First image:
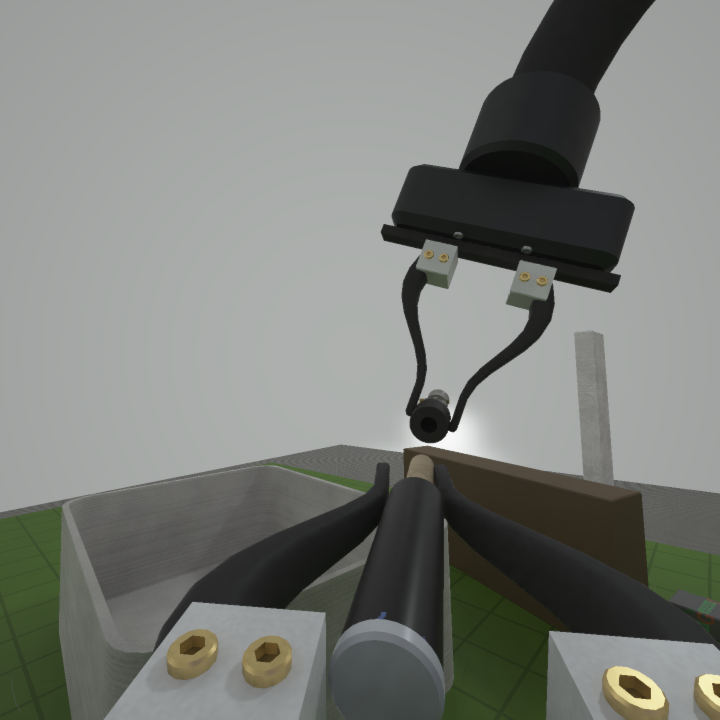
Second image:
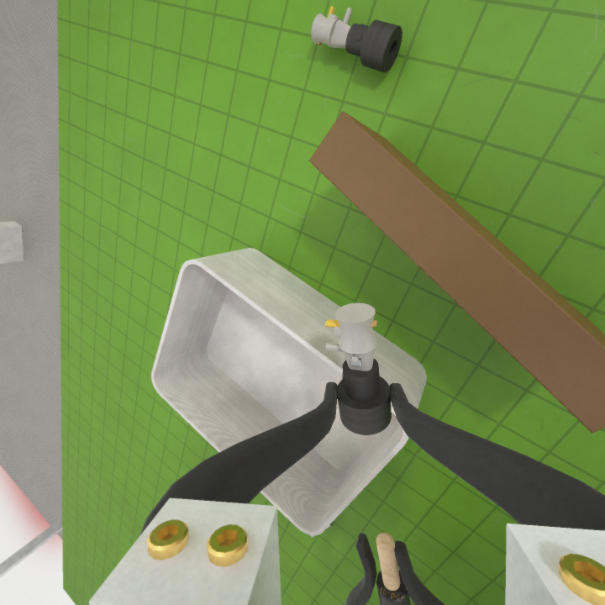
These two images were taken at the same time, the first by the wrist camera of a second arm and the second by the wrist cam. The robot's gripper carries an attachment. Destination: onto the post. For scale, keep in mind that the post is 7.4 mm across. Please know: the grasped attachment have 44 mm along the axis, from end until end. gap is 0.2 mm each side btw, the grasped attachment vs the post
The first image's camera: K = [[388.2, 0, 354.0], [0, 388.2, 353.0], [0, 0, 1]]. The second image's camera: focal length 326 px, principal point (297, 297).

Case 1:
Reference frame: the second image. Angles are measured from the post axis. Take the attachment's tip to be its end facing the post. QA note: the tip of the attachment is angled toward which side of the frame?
Left
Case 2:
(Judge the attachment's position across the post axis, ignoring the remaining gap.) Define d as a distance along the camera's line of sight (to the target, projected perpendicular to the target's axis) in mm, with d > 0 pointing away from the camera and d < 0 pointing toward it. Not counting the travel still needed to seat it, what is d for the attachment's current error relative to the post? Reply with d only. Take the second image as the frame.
2
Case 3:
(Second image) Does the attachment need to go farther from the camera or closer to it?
Closer to the camera, by 2 mm.
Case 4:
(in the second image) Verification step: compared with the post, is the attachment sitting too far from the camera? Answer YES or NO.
YES
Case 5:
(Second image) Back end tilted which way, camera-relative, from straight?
Toward the camera.
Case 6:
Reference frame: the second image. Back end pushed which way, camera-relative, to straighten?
Away from the camera.
